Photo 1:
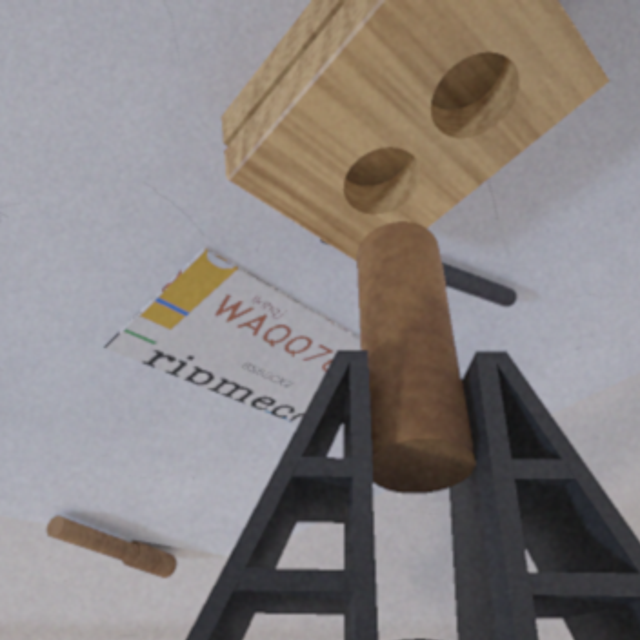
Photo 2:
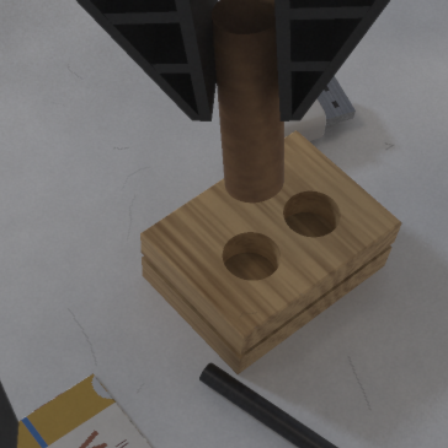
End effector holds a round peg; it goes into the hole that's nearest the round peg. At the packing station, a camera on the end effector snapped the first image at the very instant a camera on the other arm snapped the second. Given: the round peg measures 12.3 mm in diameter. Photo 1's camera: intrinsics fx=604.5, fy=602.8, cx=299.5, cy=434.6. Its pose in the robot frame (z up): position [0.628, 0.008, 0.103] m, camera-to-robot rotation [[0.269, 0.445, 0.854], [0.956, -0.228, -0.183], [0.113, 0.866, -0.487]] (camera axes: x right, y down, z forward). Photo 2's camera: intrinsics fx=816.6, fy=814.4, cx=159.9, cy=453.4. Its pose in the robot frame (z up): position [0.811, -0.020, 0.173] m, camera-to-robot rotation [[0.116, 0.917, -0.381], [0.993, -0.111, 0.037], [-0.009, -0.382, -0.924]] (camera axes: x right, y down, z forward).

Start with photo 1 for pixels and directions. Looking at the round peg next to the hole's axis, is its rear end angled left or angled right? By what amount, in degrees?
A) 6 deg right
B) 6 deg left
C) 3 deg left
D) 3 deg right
B
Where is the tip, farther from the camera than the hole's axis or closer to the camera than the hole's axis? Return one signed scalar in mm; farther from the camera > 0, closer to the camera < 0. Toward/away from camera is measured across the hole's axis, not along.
-3.7
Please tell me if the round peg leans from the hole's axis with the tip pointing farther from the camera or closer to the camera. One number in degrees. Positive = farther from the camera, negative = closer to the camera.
8
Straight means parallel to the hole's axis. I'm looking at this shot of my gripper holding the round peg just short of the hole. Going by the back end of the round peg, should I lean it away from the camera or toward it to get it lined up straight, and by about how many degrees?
Away from the camera, 8°
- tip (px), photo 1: (397, 256)
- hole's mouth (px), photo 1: (382, 182)
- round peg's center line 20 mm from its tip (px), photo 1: (408, 356)
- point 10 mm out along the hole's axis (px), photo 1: (393, 223)
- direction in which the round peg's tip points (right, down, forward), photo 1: [0.02, -0.82, 0.57]
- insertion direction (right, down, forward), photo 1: [-0.11, -0.87, 0.49]
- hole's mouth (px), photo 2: (251, 256)
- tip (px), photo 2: (254, 181)
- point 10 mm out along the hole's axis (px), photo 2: (255, 228)
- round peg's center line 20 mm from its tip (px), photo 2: (251, 98)
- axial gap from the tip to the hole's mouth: 20.7 mm
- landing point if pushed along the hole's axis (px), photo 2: (245, 243)
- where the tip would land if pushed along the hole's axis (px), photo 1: (373, 166)
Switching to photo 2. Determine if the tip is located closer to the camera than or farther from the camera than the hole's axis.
farther
